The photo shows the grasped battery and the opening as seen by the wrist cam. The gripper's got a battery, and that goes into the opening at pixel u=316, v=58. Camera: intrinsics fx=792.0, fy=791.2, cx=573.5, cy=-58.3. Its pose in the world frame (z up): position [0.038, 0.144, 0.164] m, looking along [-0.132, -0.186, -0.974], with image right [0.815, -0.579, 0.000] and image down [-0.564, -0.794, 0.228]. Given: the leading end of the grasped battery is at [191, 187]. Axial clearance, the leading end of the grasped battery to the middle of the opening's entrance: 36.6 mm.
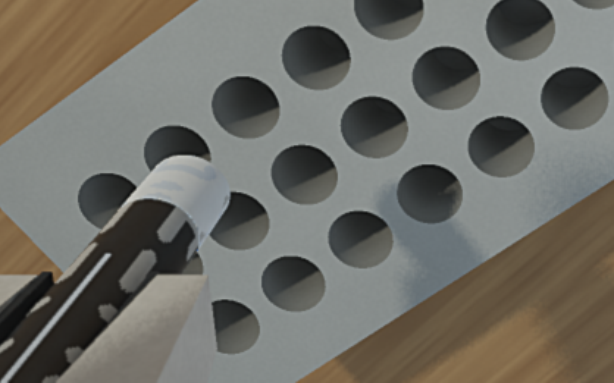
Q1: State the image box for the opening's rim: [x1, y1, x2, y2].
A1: [281, 25, 350, 90]
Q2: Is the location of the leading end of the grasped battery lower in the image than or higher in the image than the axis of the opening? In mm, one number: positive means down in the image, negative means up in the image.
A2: 3.9
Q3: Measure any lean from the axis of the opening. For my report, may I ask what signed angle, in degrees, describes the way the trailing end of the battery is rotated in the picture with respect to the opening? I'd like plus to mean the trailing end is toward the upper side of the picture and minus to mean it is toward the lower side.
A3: -5.0°
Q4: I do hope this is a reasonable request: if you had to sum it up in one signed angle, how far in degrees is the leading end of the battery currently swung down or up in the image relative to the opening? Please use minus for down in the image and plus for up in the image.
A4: +5.0°
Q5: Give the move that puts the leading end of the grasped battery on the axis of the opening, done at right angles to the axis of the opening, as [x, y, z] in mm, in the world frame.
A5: [6.5, 0.1, 0.0]
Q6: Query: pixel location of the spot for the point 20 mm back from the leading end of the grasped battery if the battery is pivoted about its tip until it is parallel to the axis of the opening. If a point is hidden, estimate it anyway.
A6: [104, 285]
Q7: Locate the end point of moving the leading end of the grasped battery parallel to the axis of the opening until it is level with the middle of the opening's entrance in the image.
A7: [288, 78]
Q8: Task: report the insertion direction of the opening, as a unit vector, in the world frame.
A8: [0.00, 0.00, -1.00]
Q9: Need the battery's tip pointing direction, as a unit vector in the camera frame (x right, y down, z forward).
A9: [0.00, -0.31, 0.95]
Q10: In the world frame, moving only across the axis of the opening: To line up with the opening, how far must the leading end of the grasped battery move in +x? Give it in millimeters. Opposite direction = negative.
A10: 6.5
